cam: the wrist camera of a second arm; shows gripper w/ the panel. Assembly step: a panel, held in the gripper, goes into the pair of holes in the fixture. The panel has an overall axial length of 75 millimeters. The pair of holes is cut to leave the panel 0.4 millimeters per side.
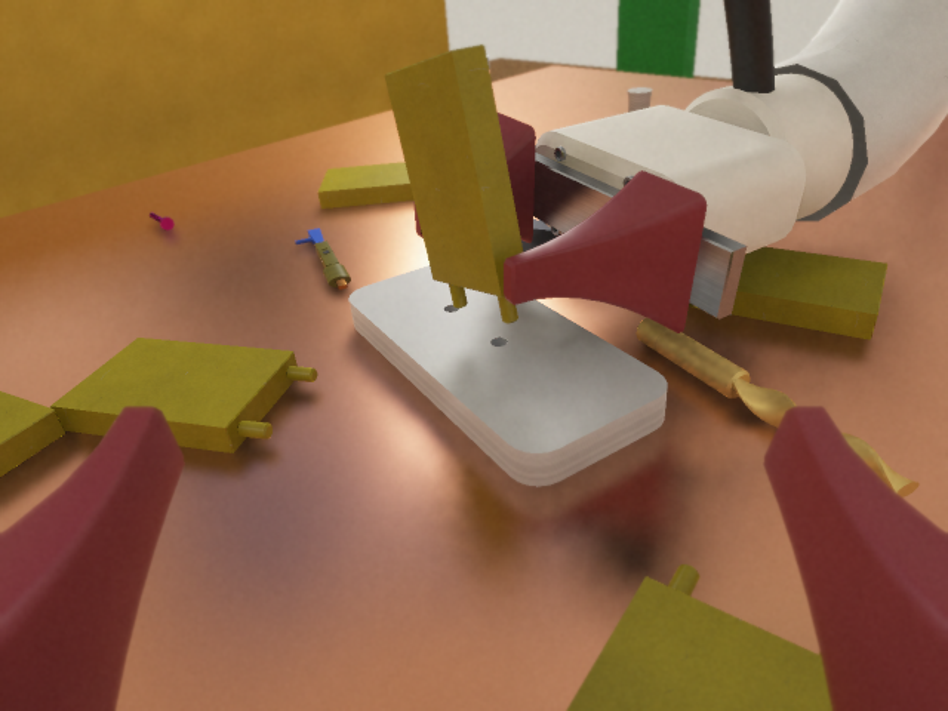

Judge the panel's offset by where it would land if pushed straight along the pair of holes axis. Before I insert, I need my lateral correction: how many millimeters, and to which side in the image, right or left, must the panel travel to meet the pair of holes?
3.6 mm, left

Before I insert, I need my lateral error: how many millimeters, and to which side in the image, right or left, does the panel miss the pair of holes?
3.6 mm, right

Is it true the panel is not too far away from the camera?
Yes

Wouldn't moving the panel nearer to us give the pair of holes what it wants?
No

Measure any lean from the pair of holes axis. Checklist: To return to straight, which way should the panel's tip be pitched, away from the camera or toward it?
The tip should be pitched 12° away from the camera.

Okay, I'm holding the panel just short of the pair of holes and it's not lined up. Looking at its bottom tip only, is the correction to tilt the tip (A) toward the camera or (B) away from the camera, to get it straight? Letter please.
B

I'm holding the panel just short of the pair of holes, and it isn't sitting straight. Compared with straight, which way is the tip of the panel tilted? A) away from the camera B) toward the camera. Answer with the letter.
B

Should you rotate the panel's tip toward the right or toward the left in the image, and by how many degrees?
Toward the left, 7°
